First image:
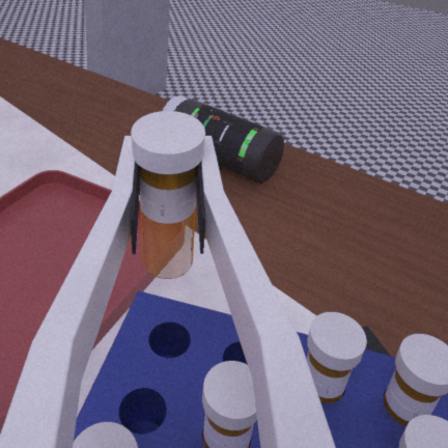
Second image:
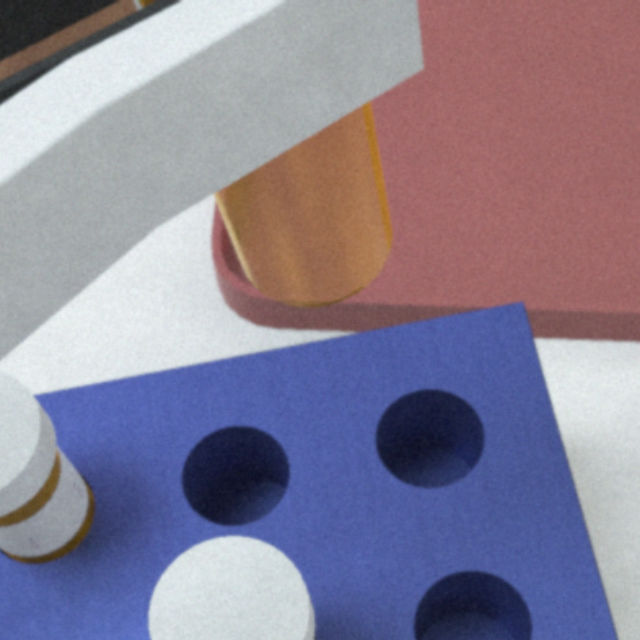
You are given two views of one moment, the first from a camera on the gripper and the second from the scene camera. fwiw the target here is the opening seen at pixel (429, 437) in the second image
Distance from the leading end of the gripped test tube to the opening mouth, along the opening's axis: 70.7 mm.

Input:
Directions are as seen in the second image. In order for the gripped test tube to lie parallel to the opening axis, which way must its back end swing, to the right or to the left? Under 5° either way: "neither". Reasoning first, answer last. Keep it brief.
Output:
Tip at (316, 244)
10 mm back along its center line: (303, 196)
If it were straight, that would be at (308, 195)
The difference has a component of 5.2 px to the left
At about 8.32 px/mm, that's 5.2 / 8.32 = 0.6 mm
Its back end leans asin(0.6 / 10) = 3° that way, so its tip points to the right
Final answer: neither

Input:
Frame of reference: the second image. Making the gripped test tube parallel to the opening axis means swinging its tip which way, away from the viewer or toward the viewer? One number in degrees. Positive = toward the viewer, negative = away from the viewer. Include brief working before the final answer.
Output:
Tip at (316, 244)
10 mm back along its center line: (303, 196)
If it were straight, that would be at (308, 195)
The difference has a component of 0.4 px toward the viewer
At about 6.81 px/mm, that's 0.4 / 6.81 = 0.1 mm
Its back end leans asin(0.1 / 10) = 1° that way, so its tip points away from the viewer
Final answer: 1

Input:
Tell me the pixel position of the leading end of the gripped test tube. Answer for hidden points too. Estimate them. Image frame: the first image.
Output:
(168, 260)

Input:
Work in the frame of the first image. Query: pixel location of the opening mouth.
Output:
(169, 339)

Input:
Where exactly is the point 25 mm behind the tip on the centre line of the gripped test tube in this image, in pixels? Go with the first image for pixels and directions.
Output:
(168, 215)

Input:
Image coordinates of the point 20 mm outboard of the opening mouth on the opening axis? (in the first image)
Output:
(170, 313)

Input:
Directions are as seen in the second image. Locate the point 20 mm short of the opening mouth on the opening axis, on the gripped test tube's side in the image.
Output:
(429, 388)

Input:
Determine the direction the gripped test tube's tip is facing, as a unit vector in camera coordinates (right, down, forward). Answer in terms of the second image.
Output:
[0.13, 0.37, 0.92]

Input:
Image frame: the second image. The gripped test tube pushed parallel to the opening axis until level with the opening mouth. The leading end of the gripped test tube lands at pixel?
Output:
(354, 464)

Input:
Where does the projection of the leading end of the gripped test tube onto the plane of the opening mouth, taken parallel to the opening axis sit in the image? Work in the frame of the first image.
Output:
(164, 367)
